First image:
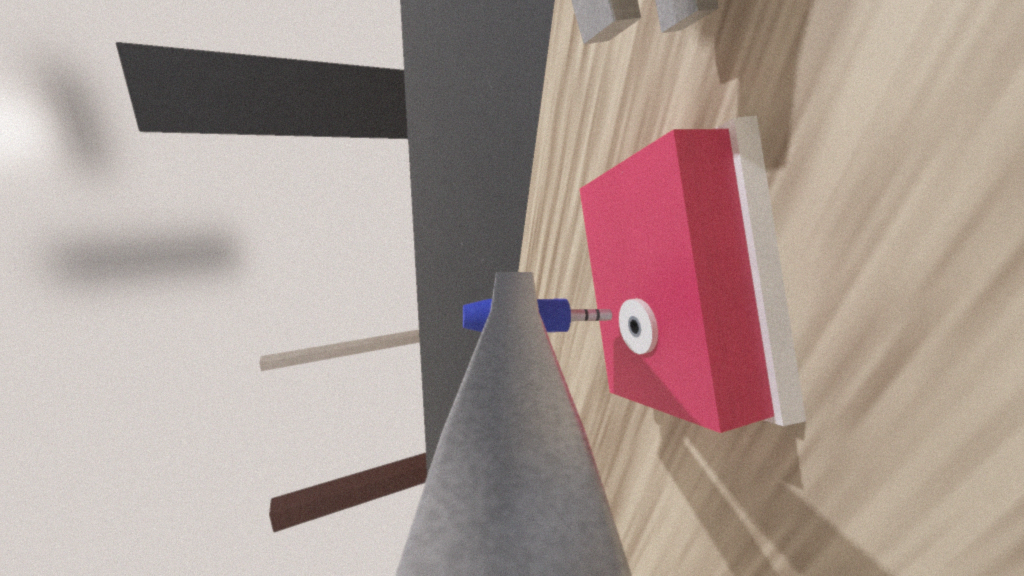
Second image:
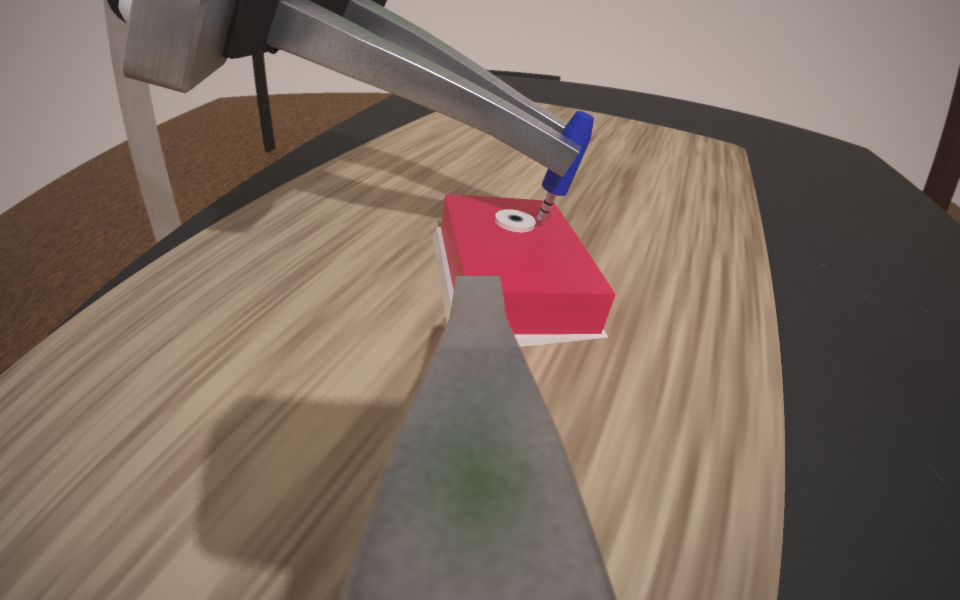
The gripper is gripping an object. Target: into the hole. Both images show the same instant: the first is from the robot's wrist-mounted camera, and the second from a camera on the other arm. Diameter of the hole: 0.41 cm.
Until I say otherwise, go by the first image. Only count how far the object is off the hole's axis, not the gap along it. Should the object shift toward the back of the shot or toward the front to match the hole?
Toward the front

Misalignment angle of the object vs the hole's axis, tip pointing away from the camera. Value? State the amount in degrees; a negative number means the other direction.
-6

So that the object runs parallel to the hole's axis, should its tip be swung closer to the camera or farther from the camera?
Farther

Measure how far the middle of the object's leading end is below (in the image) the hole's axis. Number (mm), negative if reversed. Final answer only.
-4.5
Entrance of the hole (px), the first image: (634, 326)
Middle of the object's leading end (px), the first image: (611, 314)
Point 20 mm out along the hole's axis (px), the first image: (569, 339)
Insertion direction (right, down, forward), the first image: [0.94, -0.13, 0.31]
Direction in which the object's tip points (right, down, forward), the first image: [0.98, 0.00, 0.19]
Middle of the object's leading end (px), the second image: (541, 220)
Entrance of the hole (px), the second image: (515, 218)
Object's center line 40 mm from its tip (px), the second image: (581, 124)
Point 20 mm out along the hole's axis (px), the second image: (525, 168)
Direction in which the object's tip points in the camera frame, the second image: [-0.27, 0.71, 0.65]
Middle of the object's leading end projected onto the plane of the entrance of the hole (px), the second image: (540, 223)
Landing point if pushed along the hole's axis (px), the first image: (615, 313)

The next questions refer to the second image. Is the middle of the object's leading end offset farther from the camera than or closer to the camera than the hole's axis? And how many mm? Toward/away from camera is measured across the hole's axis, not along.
Closer, 0.4 mm
